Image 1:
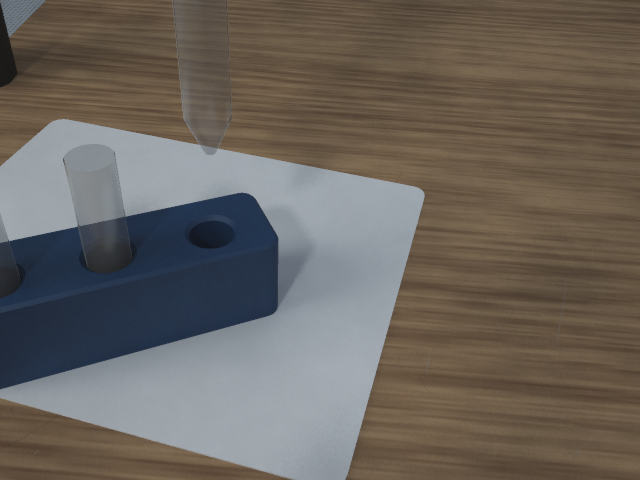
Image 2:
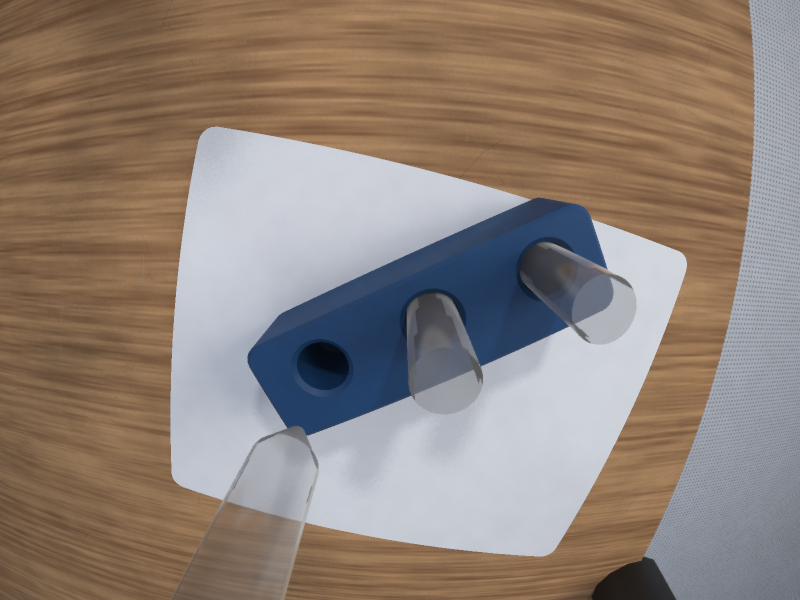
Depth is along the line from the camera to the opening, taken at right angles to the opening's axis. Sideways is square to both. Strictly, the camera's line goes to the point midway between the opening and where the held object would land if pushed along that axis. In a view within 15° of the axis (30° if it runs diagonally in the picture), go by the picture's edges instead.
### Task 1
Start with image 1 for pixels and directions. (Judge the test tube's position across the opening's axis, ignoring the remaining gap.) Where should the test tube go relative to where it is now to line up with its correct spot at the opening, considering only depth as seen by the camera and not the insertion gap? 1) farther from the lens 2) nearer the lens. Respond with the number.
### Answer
2
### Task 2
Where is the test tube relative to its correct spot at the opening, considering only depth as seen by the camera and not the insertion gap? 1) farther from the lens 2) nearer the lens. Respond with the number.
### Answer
1
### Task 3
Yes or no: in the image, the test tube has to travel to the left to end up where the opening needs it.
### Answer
Yes
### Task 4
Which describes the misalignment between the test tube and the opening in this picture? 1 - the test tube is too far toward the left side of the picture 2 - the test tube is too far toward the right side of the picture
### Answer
2
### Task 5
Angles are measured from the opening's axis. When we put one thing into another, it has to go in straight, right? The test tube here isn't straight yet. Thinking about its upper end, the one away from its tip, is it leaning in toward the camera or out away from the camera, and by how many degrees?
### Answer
In toward the camera, 2.3 degrees.
